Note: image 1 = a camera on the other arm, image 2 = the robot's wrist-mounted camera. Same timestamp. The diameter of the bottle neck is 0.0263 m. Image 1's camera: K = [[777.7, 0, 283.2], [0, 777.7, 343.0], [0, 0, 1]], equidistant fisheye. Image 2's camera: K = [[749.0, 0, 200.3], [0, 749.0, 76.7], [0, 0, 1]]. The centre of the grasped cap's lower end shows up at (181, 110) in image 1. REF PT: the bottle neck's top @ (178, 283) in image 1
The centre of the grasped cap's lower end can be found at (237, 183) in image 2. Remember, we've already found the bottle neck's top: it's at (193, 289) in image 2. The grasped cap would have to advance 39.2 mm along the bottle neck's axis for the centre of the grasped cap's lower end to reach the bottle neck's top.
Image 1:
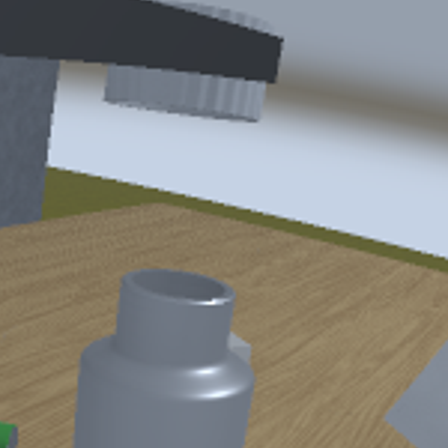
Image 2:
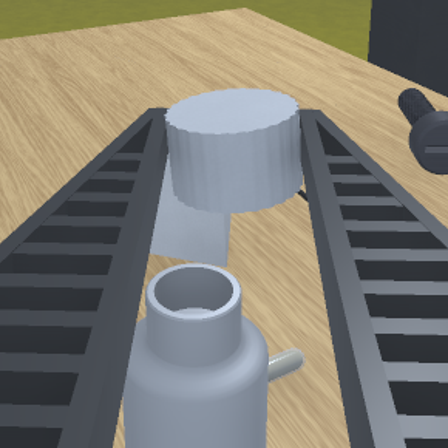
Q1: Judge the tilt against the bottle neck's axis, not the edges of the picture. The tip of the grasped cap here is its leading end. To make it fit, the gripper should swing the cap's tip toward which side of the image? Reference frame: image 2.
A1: Left
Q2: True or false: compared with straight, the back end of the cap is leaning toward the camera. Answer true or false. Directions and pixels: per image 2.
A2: false
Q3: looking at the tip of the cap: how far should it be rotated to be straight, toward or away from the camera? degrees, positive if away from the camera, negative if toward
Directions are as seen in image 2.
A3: +3°
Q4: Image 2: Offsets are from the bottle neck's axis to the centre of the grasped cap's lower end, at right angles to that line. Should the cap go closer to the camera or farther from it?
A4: Farther
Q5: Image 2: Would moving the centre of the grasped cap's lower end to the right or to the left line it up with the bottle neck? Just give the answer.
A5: Left
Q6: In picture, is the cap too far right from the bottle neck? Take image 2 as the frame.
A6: Yes
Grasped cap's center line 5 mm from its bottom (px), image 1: (185, 85)
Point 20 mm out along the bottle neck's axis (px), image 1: (191, 197)
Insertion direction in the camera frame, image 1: [-0.17, 0.93, 0.31]
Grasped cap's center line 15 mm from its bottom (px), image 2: (232, 124)
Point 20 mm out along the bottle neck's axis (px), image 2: (192, 224)
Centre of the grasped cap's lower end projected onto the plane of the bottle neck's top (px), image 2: (236, 321)
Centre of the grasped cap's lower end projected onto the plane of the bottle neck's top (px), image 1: (154, 302)
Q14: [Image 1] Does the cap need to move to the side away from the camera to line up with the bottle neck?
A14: Yes
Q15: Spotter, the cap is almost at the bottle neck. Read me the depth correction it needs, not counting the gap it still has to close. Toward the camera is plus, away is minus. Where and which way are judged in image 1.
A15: -17 mm
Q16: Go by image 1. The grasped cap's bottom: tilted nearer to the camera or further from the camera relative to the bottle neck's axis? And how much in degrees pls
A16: Nearer, 6°
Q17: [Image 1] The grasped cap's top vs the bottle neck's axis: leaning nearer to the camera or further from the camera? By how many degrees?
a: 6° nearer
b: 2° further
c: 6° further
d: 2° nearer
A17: c
